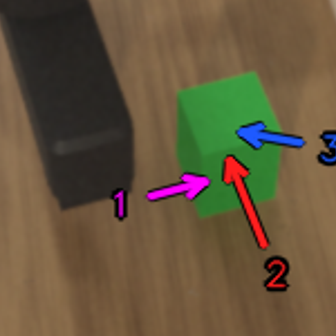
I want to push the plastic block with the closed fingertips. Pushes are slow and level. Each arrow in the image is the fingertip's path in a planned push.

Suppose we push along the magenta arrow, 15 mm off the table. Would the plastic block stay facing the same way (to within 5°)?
No.
